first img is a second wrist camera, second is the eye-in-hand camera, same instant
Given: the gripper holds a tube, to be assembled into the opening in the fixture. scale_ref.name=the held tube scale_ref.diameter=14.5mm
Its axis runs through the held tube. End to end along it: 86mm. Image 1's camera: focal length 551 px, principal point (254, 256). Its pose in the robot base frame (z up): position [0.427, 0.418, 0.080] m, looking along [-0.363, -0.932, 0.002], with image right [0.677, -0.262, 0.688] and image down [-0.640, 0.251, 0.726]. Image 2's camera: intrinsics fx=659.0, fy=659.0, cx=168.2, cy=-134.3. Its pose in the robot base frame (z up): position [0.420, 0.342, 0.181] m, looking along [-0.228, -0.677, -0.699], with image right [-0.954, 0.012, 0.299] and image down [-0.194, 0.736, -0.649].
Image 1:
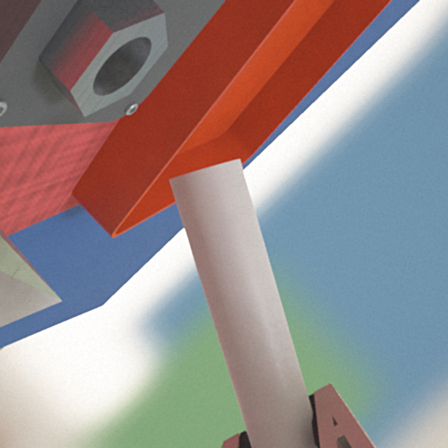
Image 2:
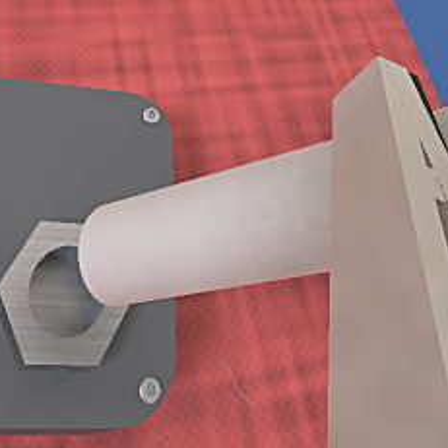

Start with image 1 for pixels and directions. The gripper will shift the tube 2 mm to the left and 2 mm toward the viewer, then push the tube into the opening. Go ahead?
Not yet. That move goes the wrong way. Swing the tube's tail end 27° to the right and 8° toward the viewer, pivoting on its tip. Shift the tube 2 mm to the right and 2 mm toward the viewer. Then slide it straight in.
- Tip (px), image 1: (204, 169)
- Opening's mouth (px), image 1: (122, 67)
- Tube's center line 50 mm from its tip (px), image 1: (274, 402)
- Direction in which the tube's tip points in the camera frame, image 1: [-0.28, -0.95, -0.15]
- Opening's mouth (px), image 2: (67, 289)
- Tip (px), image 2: (112, 253)
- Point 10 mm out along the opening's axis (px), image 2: (78, 278)
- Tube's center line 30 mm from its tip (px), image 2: (257, 220)
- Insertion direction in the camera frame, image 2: [-0.30, 0.65, 0.70]
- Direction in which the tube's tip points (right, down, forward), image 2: [-0.72, 0.46, 0.52]
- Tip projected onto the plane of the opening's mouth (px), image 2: (81, 284)
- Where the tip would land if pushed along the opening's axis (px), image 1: (117, 77)
